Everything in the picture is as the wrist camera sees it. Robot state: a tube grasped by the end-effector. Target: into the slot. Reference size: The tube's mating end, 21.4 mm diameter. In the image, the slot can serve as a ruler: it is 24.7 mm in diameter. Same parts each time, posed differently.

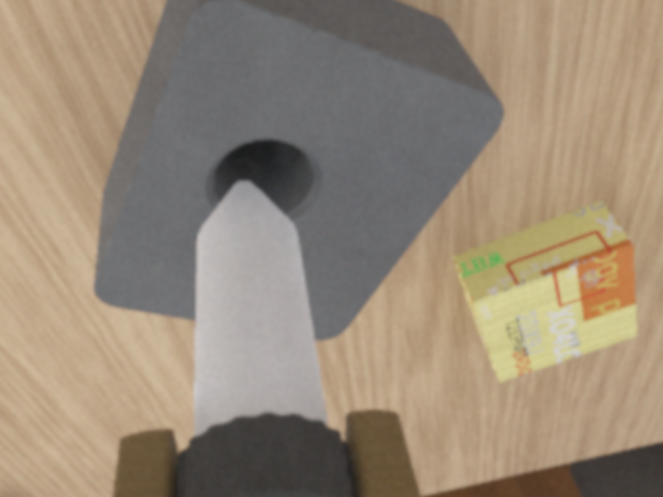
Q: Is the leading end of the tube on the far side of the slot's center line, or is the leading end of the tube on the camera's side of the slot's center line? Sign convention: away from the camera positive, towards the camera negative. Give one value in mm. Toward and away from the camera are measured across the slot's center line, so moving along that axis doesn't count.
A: -1.6
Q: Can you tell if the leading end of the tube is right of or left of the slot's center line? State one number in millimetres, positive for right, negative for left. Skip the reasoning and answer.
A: -5.0
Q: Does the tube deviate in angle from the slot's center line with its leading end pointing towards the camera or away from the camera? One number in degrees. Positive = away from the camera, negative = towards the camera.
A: 4
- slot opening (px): (264, 185)
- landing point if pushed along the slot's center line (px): (243, 184)
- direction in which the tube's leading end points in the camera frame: [-0.10, -0.64, 0.76]
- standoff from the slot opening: 2.2 mm

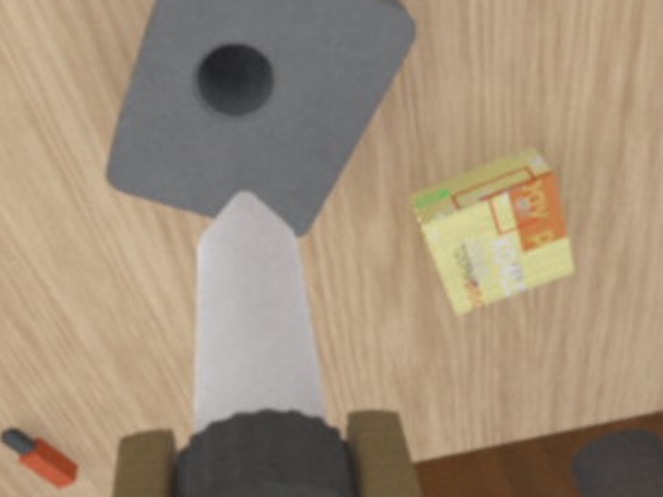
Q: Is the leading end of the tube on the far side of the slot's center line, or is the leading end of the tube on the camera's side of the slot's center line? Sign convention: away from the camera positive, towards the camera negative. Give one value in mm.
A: 0.0
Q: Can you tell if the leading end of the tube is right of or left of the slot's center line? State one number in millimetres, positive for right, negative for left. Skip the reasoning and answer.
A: 0.0
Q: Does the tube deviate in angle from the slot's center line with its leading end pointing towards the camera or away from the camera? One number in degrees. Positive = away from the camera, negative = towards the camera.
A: 0
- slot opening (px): (236, 83)
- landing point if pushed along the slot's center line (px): (236, 83)
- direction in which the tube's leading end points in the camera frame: [-0.10, -0.61, 0.79]
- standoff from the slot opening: 65.3 mm

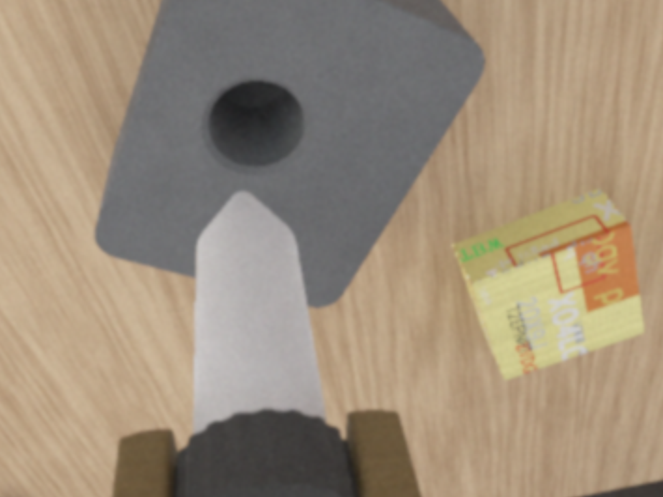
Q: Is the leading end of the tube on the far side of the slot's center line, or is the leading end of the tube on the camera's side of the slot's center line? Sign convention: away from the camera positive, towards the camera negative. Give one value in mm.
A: 8.8
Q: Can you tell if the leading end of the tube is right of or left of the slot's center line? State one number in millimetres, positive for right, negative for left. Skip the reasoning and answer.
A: -5.1
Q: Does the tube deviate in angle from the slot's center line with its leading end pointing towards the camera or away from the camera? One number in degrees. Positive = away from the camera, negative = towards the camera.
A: 0
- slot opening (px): (257, 128)
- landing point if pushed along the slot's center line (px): (240, 160)
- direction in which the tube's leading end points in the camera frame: [-0.11, -0.61, 0.79]
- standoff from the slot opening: 18.6 mm

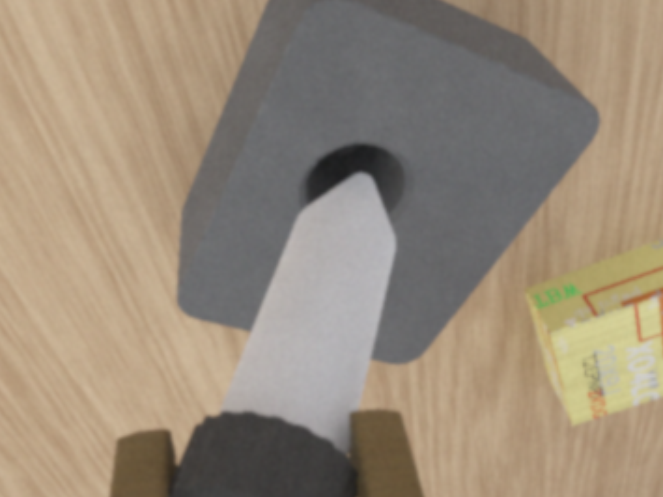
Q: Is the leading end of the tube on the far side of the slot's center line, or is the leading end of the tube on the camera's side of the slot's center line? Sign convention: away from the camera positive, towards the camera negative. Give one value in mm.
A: -5.1
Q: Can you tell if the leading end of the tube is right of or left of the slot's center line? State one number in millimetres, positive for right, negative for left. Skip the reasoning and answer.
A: 1.9
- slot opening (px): (356, 192)
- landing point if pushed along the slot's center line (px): (359, 173)
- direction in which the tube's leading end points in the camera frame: [0.26, -0.66, 0.70]
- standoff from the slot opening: 4.0 mm

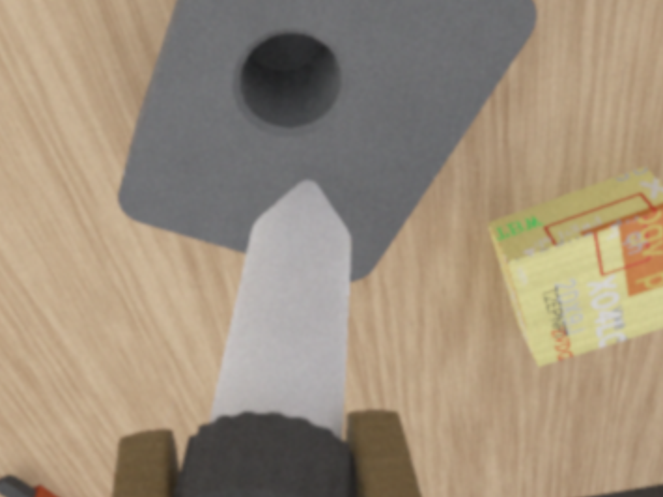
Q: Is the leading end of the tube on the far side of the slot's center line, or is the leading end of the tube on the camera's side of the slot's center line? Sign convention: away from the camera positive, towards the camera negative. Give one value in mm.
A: 18.6
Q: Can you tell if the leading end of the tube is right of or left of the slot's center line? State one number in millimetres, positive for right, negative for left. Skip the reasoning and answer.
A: 0.2
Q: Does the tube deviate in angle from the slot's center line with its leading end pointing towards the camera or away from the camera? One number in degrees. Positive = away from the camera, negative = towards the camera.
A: -1
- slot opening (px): (291, 85)
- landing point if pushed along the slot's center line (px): (302, 151)
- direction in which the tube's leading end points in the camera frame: [0.09, -0.64, 0.76]
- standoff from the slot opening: 17.4 mm

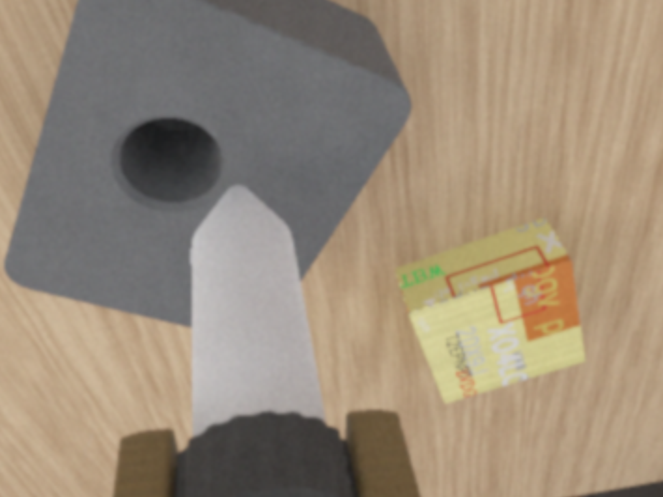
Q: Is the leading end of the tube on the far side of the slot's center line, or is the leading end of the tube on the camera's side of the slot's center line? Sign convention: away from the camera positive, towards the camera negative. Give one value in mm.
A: 2.3
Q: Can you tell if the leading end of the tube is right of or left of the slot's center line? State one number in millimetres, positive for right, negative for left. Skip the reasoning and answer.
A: 15.6
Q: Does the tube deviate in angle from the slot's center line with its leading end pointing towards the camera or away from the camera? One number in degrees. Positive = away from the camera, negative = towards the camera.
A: 1
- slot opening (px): (171, 166)
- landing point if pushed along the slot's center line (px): (236, 175)
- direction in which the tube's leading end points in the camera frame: [-0.12, -0.63, 0.77]
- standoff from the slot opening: 7.7 mm

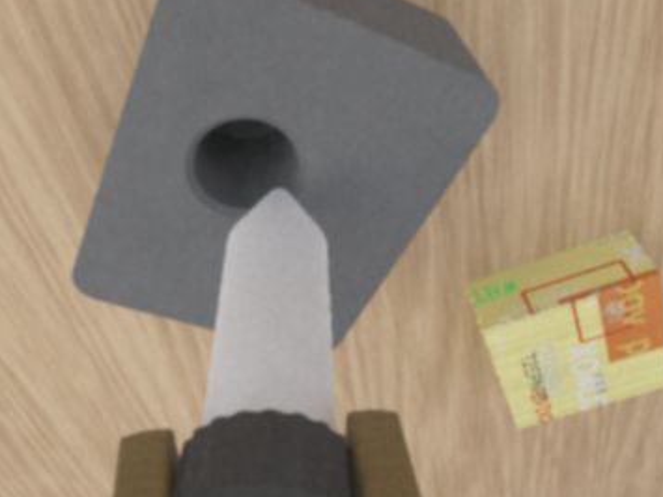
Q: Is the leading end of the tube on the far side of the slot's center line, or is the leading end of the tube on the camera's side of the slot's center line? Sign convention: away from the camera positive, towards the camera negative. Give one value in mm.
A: 7.9
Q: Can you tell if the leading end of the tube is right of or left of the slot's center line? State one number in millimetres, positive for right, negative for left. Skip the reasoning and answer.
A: 7.6
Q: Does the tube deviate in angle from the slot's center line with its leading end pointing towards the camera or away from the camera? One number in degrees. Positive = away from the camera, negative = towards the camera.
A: 0
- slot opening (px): (246, 170)
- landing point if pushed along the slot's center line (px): (279, 197)
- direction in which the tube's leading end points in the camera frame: [0.01, -0.62, 0.79]
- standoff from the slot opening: 0.3 mm

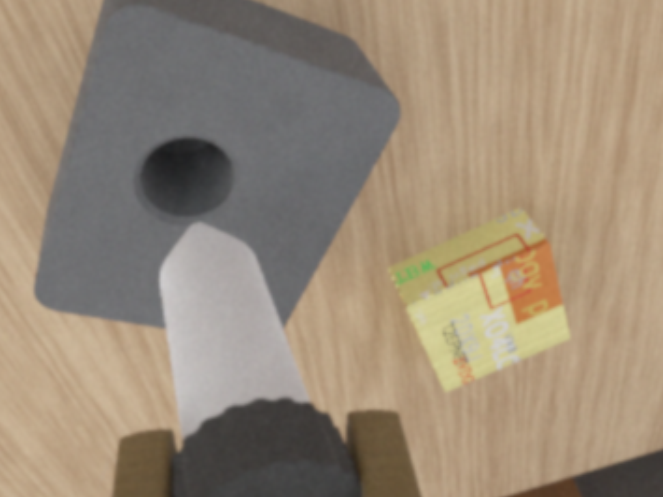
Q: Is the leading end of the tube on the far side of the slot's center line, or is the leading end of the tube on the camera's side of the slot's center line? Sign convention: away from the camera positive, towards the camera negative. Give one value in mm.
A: 2.7
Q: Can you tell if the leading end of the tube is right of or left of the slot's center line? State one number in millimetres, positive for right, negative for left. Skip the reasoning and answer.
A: 0.8
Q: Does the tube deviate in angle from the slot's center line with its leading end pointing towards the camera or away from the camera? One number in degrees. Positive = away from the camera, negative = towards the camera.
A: 6
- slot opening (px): (188, 182)
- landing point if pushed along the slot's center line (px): (193, 190)
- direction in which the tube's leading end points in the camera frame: [-0.25, -0.50, 0.83]
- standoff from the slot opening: 18.4 mm
